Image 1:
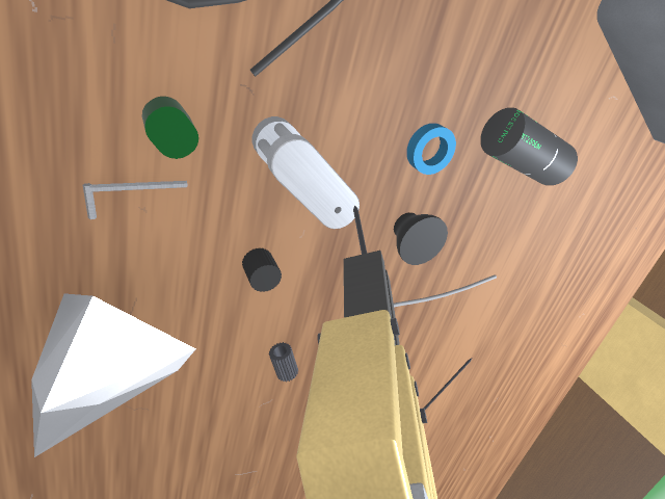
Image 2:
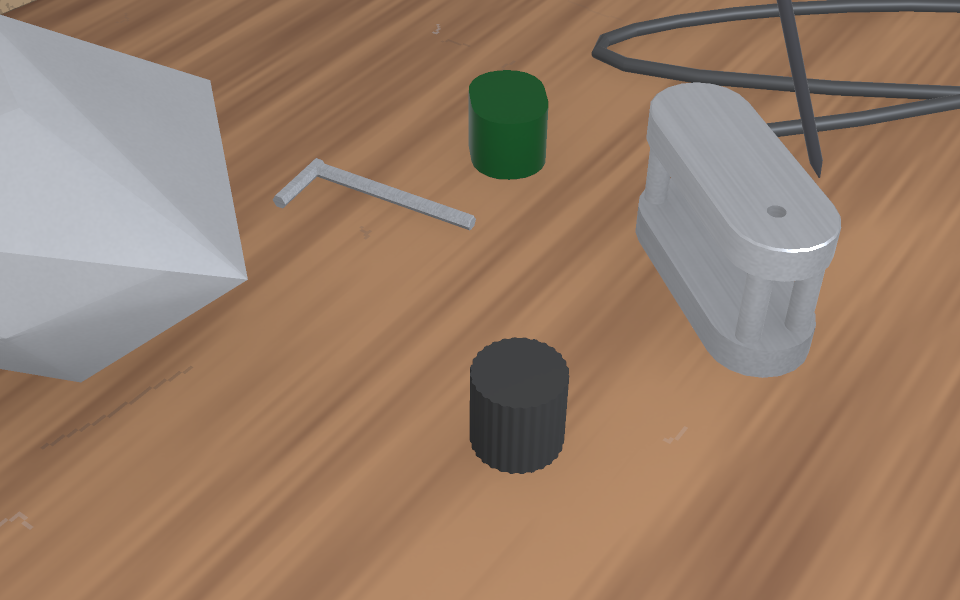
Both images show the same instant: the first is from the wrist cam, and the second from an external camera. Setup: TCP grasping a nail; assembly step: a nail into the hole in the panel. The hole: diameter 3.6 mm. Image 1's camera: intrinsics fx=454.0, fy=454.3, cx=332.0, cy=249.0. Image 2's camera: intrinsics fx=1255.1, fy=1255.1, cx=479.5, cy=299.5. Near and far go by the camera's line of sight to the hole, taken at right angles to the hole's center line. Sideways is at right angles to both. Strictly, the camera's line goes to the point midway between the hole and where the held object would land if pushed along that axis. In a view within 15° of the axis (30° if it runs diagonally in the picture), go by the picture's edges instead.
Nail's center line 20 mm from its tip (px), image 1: [359, 228]
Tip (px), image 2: [819, 177]
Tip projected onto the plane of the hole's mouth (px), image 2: [812, 204]
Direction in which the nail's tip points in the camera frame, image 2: [0.32, 0.76, 0.56]
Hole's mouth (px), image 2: [776, 211]
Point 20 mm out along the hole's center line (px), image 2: [796, 120]
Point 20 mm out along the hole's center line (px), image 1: [355, 230]
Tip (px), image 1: [354, 205]
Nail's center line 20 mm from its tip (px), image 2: [800, 82]
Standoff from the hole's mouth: 6.3 mm
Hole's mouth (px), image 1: [337, 210]
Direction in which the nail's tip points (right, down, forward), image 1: [-0.06, -0.58, 0.81]
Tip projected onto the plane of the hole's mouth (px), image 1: [349, 199]
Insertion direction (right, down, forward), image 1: [-0.39, -0.52, 0.76]
